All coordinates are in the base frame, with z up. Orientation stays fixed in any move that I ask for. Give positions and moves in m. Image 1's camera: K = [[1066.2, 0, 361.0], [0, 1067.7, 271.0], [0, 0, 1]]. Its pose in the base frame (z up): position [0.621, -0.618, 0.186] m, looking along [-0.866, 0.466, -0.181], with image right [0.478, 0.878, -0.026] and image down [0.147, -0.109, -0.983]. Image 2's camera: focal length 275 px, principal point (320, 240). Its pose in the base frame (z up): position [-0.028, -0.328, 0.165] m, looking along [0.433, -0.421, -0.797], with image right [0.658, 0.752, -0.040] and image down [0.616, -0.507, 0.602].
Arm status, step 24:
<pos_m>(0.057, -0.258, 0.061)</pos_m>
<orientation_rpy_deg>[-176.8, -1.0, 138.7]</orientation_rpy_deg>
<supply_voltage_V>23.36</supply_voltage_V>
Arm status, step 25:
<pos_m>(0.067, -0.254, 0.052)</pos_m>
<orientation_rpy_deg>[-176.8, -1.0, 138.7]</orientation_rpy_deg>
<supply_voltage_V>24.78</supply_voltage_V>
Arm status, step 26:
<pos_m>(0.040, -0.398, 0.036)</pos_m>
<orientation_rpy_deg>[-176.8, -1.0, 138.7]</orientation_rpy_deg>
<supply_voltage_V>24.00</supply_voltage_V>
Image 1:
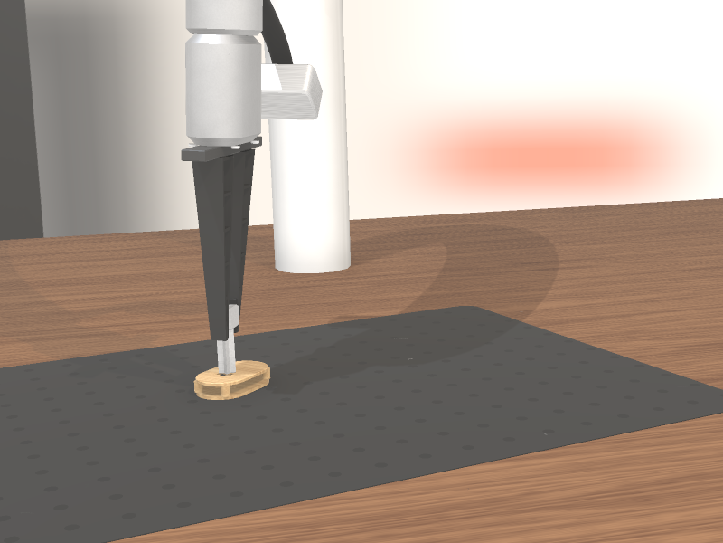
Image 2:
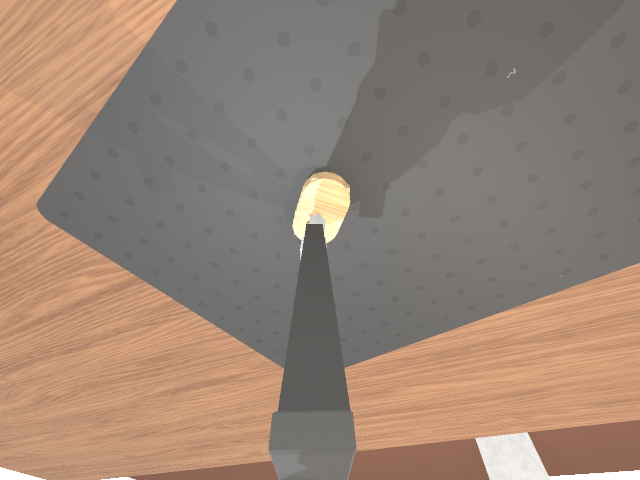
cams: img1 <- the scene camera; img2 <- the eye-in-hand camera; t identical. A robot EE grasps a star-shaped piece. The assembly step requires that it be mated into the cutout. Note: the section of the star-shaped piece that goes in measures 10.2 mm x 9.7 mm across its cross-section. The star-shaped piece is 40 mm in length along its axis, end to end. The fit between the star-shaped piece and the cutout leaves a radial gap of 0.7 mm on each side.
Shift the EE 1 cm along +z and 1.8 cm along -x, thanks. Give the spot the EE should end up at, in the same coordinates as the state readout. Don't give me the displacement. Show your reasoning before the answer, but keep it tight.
Now at (0.040, -0.398, 0.036)
Move by (-0.018, 0.000, 0.010)
x: 0.040 - 0.018 = 0.022
y: -0.398 + 0.000 = -0.398
z: 0.036 + 0.010 = 0.046
Final answer: (0.022, -0.398, 0.046)
